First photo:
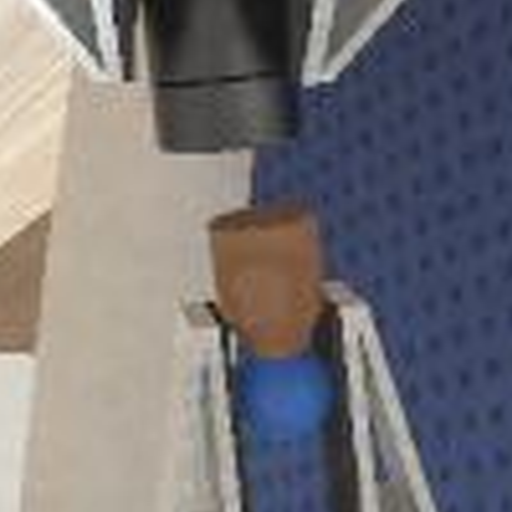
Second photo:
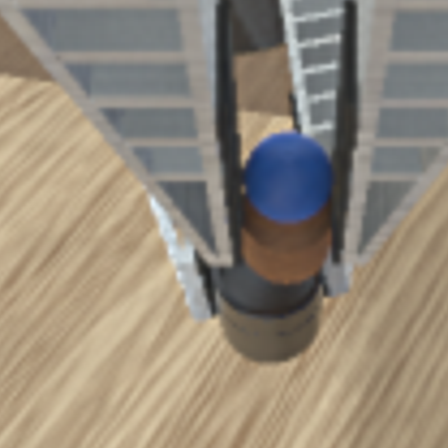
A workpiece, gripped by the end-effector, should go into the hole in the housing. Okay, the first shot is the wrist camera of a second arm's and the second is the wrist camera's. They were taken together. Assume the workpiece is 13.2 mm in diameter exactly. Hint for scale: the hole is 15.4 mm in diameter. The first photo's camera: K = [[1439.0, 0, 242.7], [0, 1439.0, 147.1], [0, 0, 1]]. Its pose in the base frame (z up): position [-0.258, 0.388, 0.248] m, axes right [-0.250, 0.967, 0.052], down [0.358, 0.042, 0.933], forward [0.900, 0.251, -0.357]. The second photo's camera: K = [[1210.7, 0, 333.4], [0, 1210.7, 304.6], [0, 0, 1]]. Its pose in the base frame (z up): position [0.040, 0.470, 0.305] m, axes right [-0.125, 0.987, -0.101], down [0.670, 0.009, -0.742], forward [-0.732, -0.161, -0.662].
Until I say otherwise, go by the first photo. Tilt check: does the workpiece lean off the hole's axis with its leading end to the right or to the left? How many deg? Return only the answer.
1° left
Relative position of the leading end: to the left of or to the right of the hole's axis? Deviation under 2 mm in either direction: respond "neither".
right
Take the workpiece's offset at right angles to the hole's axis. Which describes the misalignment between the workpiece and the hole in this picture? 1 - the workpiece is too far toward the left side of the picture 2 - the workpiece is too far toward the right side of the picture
2
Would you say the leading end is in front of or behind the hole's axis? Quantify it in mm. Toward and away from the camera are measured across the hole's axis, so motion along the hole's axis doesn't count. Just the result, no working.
0.7 mm behind
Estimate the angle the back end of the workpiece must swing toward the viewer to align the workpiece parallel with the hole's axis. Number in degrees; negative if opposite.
0
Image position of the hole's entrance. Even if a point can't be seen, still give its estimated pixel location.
(229,141)
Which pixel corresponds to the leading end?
(260,215)
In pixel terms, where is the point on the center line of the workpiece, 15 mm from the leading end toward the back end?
(275,333)
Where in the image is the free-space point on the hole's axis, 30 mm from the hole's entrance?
(256,380)
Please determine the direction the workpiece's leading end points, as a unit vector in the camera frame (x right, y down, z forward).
[-0.12, -0.98, -0.15]
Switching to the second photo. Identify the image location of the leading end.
(286,243)
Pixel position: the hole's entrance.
(268,265)
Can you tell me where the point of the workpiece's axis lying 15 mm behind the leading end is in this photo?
(287,200)
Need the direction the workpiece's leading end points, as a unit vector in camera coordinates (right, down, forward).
[-0.05, 0.34, 0.94]
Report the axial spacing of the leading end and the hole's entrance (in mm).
9.6
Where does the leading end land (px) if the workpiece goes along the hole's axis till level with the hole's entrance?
(286,267)
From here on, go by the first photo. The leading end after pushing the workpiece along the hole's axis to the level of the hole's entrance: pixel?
(252,137)
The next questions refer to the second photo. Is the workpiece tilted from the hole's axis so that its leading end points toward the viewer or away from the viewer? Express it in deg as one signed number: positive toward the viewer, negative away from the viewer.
0
